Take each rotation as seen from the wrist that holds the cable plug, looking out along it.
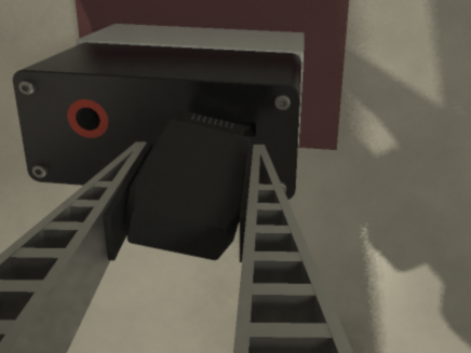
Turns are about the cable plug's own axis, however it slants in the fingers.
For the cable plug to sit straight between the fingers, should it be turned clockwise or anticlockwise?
anticlockwise
